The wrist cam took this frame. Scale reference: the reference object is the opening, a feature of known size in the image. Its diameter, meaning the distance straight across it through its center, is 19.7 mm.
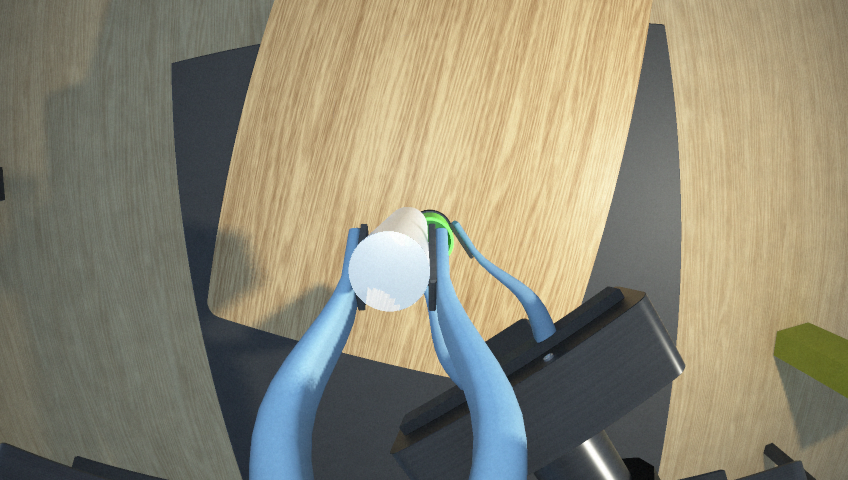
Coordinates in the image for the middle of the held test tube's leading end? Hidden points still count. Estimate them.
[407, 226]

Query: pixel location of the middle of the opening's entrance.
[429, 241]

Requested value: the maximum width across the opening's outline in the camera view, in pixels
43

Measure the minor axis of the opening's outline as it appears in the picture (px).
42

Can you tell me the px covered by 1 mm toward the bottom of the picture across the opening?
2.2

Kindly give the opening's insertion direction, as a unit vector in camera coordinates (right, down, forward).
[0.01, -0.10, 0.99]

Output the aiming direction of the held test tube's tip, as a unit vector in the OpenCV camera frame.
[-0.01, -0.12, 0.99]

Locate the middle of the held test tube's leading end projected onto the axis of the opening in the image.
[429, 247]

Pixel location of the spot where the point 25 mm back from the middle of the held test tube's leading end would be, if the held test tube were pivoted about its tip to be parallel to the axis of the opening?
[403, 231]

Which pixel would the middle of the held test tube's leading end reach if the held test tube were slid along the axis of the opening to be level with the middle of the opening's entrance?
[409, 223]

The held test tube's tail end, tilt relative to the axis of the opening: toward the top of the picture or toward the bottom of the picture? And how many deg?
1° down

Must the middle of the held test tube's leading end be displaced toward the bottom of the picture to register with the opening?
Yes

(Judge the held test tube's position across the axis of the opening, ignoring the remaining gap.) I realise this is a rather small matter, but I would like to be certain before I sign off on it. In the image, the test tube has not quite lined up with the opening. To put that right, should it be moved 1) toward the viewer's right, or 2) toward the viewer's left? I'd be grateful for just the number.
1

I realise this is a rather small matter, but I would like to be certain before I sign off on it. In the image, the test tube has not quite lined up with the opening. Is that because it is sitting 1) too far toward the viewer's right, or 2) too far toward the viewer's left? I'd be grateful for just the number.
2

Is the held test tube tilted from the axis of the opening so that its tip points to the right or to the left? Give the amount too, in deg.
1° left
